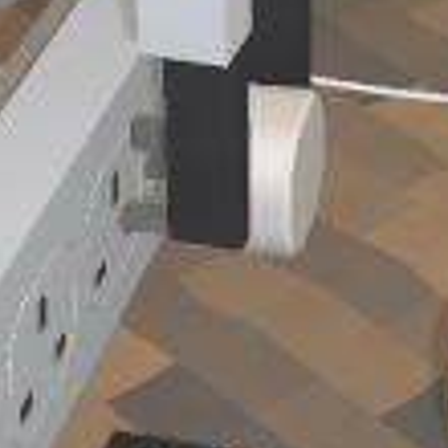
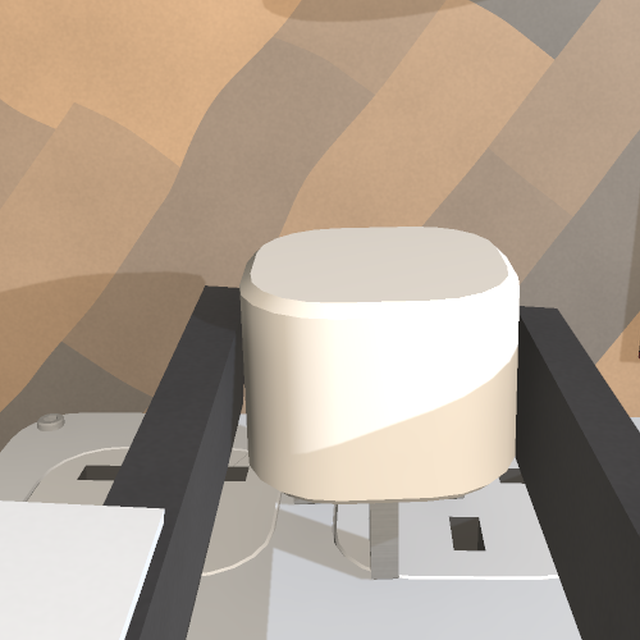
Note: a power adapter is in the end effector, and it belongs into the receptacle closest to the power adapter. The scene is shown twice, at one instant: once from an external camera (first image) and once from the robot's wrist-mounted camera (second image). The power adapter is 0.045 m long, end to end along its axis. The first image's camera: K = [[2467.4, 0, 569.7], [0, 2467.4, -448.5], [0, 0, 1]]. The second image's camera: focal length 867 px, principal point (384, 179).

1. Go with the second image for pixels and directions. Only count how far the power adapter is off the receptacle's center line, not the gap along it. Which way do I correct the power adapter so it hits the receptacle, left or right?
right
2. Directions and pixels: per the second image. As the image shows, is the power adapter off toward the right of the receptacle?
No
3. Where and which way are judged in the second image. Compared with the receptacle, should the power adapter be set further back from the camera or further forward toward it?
Further back
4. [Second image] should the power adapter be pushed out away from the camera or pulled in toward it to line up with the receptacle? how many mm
pushed out away from the camera, 8.9 mm
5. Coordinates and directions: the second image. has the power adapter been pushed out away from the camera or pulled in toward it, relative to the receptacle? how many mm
pulled in toward the camera, 8.9 mm
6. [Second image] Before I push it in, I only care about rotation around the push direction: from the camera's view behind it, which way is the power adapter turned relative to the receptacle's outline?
Counterclockwise
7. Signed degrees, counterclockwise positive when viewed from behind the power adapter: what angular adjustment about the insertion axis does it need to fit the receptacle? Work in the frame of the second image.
-2
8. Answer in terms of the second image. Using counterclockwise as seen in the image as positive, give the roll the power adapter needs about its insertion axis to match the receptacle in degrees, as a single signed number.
-2
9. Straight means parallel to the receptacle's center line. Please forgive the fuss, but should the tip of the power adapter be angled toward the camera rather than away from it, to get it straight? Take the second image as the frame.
Yes
